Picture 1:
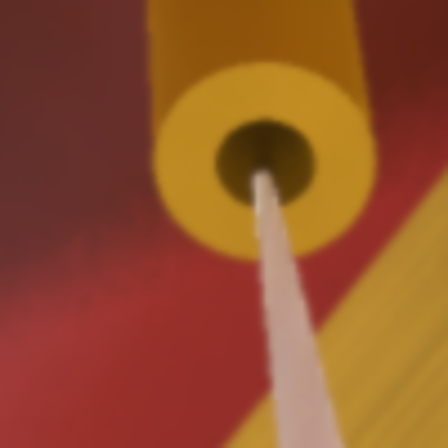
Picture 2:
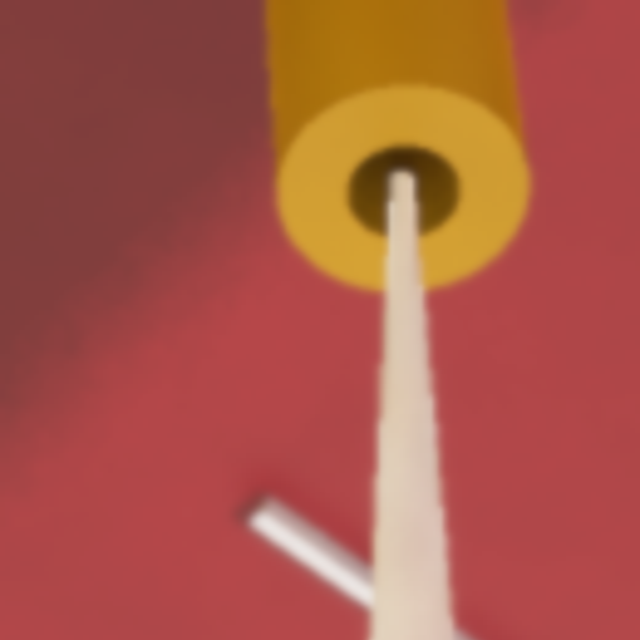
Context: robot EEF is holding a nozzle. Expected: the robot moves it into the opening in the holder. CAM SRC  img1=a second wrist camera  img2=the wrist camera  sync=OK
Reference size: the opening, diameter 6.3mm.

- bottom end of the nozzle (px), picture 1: (262, 180)
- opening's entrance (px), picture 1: (265, 164)
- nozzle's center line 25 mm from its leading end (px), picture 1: (307, 430)
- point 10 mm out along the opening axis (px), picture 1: (274, 255)
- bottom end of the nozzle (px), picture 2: (401, 180)
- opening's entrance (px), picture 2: (403, 193)
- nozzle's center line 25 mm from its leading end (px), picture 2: (409, 521)
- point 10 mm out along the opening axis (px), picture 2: (416, 322)
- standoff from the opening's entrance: 0.02 cm
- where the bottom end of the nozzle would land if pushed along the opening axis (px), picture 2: (401, 177)
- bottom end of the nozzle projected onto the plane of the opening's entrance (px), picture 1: (262, 178)

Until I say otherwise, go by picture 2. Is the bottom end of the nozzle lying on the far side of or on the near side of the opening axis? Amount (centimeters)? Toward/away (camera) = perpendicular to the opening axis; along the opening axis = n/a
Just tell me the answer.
near side, 0.10 cm

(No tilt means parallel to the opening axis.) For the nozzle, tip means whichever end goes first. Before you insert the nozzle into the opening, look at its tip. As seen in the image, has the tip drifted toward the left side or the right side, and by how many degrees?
The right side, 3 degrees

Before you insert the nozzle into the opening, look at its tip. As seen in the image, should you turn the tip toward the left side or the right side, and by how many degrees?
The left side, 3 degrees

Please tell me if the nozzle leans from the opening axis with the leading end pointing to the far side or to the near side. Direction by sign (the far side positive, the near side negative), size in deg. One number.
0
